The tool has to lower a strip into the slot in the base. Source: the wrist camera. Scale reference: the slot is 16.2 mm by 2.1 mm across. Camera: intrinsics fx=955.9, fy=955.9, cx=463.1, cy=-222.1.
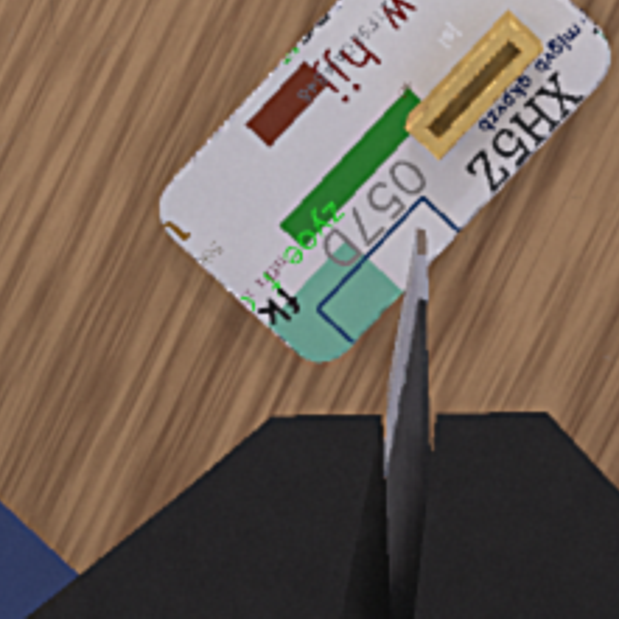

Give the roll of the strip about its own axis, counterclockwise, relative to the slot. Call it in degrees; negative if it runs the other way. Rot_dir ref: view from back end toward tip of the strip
33
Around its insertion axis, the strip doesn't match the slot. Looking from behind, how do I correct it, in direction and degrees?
Clockwise by 33°
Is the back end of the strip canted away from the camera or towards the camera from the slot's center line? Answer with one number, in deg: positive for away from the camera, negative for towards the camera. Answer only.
3
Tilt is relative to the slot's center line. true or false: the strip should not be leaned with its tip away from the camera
false
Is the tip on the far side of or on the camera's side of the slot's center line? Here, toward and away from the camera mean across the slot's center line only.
Far side
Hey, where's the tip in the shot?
(406,308)
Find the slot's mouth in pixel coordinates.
(473,90)
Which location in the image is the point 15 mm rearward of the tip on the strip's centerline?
(406,437)
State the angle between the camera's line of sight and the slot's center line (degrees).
19
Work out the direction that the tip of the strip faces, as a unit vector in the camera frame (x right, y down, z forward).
[-0.06, -0.08, 1.00]
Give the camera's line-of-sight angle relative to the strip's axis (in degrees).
33
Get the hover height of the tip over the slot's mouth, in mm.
42
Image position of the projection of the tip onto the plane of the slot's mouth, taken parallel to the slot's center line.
(434,125)
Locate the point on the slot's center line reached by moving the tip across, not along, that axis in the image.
(465,256)
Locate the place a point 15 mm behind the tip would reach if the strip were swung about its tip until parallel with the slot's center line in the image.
(388,426)
